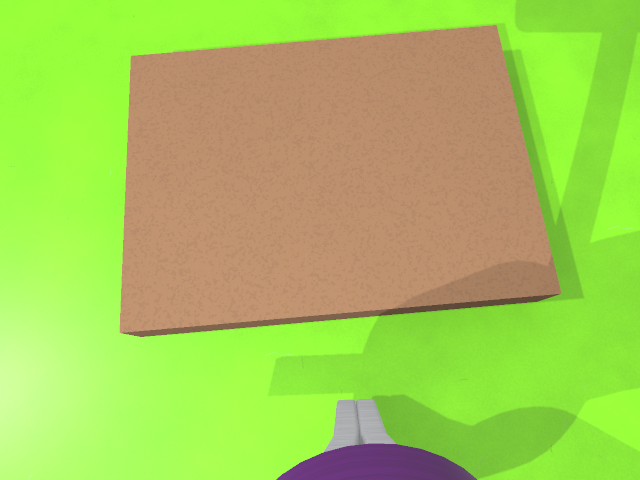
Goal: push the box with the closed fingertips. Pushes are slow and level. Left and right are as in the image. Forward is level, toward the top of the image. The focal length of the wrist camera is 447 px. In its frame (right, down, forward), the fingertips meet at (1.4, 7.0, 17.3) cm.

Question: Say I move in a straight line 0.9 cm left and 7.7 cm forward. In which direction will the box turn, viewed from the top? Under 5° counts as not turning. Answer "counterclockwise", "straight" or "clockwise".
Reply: straight
